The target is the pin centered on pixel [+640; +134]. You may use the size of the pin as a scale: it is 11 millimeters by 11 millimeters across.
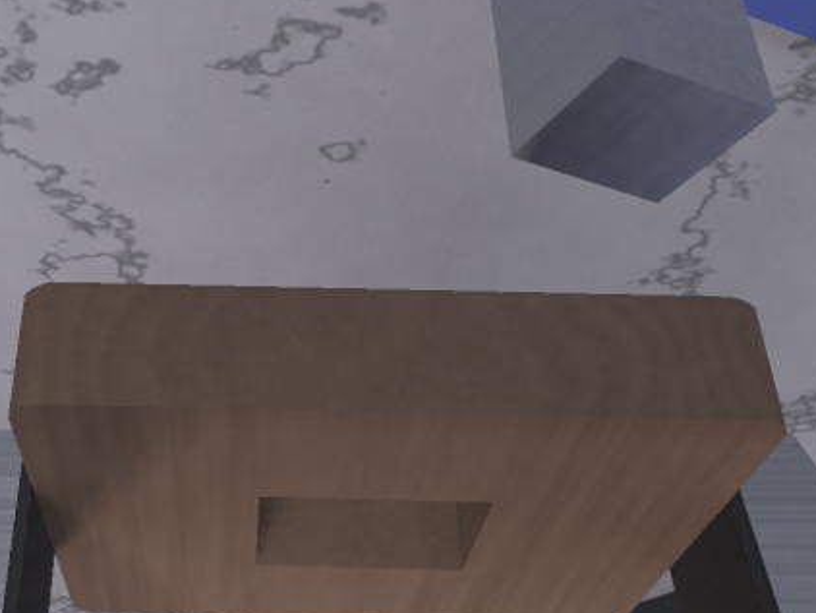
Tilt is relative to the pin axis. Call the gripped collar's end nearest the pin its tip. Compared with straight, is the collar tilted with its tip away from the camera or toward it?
It's tilted with its tip toward the camera.

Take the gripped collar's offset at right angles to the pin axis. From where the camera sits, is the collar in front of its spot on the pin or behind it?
behind

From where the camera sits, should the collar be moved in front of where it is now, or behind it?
in front

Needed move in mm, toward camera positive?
10 mm

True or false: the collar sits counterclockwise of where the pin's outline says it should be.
True.

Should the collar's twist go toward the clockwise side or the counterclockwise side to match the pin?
clockwise

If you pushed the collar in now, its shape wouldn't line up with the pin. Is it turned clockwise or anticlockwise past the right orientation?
It's turned anticlockwise past it.

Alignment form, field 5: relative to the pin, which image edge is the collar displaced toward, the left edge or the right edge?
Left edge

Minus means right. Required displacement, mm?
-18 mm
